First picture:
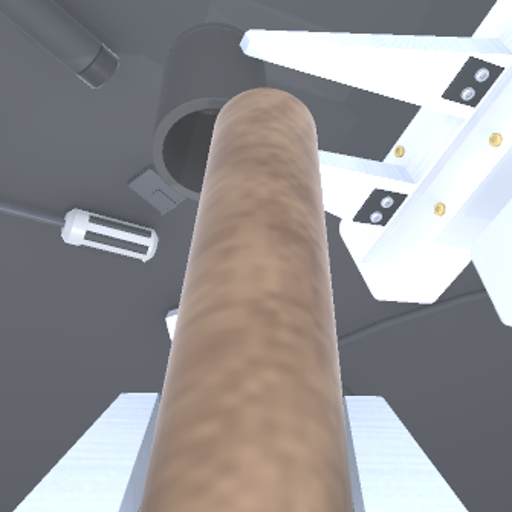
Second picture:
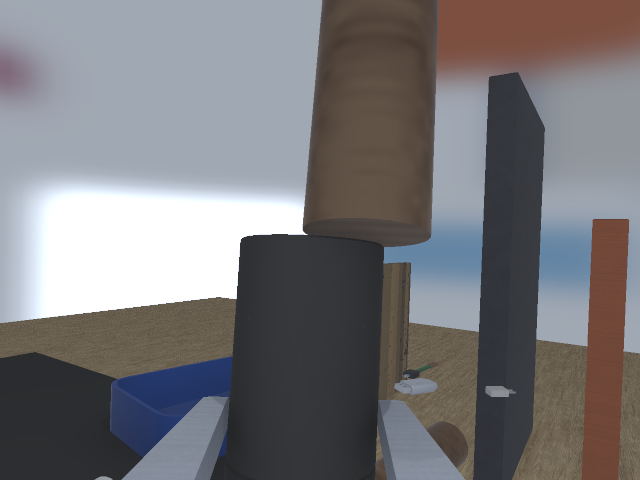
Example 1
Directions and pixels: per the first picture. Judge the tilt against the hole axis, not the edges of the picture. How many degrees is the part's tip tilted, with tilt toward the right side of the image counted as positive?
4°
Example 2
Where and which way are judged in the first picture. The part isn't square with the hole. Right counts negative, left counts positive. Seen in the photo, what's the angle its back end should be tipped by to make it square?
-4°
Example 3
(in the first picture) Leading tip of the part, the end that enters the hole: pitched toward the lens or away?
Away
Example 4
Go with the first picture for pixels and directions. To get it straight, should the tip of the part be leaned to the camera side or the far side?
Lean it 4° to the camera side.
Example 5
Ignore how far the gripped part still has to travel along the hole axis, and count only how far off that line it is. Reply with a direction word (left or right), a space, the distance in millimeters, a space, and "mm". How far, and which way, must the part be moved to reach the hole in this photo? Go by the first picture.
left 13 mm
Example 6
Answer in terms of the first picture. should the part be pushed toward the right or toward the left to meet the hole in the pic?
toward the left
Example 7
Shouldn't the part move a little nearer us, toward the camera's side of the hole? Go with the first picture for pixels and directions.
No
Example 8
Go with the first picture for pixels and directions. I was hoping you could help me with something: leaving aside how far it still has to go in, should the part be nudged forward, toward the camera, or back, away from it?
back
